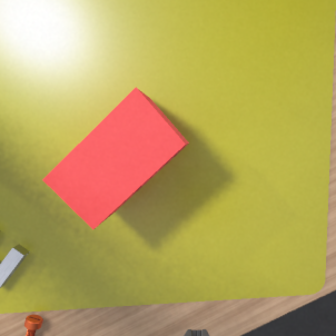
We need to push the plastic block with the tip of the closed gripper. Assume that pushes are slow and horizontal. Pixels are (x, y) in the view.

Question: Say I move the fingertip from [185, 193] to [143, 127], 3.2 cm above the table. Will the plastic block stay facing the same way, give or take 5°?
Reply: No
